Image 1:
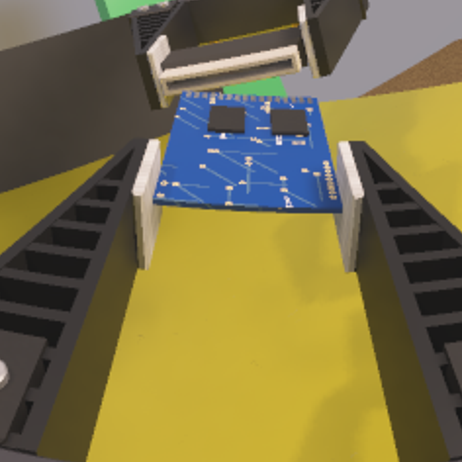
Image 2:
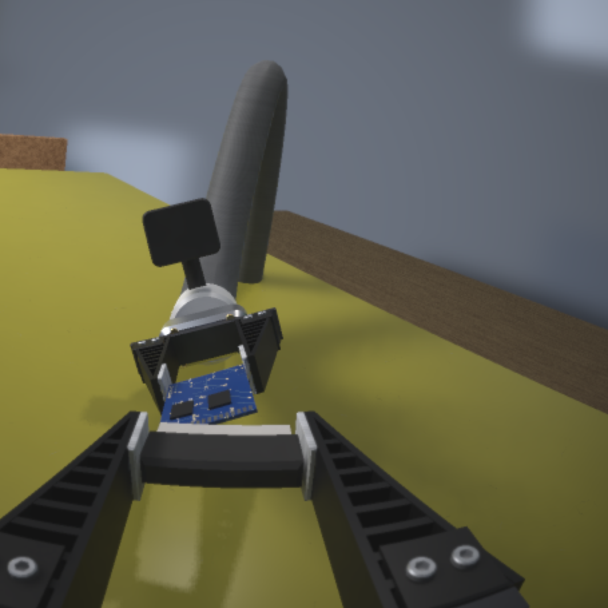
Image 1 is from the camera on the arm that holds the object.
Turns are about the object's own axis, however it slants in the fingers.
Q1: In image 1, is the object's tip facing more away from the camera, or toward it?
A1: Away
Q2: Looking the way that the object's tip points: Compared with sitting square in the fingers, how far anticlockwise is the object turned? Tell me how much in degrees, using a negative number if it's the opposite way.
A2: -2.5
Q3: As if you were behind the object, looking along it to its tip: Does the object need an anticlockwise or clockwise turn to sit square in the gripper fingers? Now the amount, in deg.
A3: Anticlockwise, 2.5 deg
